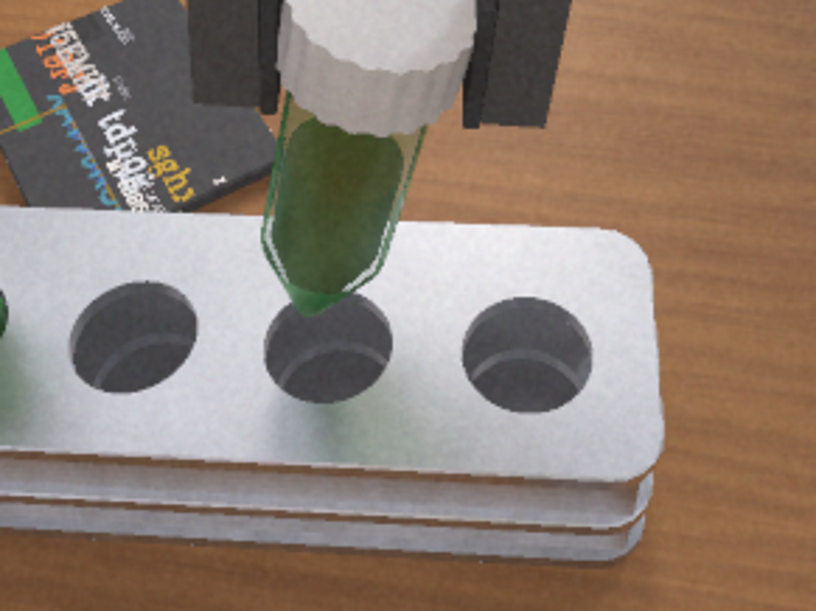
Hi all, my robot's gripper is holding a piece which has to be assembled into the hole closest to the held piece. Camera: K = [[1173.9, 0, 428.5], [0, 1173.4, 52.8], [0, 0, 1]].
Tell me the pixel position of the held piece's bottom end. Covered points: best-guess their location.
[309, 303]

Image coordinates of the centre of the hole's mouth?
[327, 344]

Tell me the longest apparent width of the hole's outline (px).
131

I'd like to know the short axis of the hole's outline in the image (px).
113

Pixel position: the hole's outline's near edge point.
[338, 401]

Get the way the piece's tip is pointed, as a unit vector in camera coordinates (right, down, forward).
[-0.21, 0.70, 0.68]

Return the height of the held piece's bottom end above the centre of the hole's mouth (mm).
3.5

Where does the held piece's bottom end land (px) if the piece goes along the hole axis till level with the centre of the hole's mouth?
[311, 315]

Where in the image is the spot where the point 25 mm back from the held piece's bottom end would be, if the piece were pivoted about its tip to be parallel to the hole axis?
[291, 206]

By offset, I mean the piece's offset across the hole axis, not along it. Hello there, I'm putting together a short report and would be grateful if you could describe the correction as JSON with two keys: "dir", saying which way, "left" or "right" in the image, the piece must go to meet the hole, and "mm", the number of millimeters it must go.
{"dir": "right", "mm": 1.8}

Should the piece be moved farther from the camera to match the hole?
No
